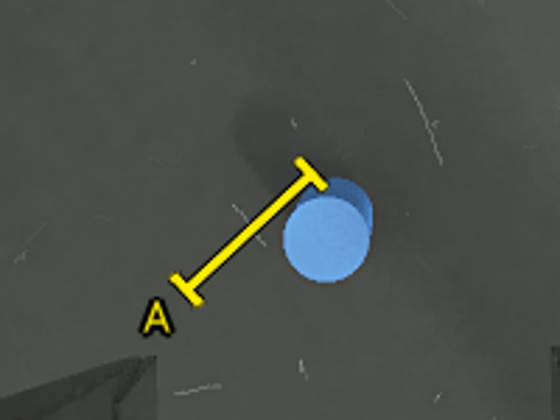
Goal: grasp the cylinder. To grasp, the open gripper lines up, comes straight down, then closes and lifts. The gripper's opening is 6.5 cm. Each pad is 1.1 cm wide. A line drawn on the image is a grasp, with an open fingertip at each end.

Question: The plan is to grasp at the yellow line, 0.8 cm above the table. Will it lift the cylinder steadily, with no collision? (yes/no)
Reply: no
